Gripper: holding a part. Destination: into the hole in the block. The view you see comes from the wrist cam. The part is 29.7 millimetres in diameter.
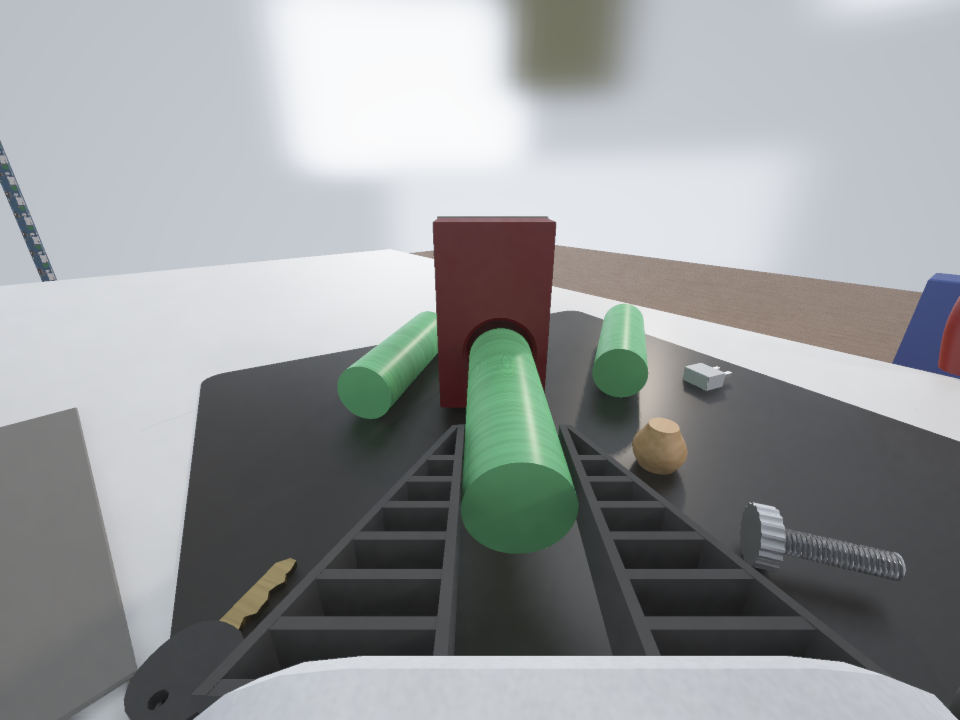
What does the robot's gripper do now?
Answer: It's lined up and straight, so slide it straight in.
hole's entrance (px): (499, 353)
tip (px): (500, 357)
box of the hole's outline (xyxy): [466, 321, 533, 383]
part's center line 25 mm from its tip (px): (503, 380)
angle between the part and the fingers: 0°
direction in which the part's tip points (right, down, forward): [0.00, -0.39, 0.92]
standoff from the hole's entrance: 5.4 mm
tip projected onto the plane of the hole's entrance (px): (499, 353)
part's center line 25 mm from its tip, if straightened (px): (503, 380)
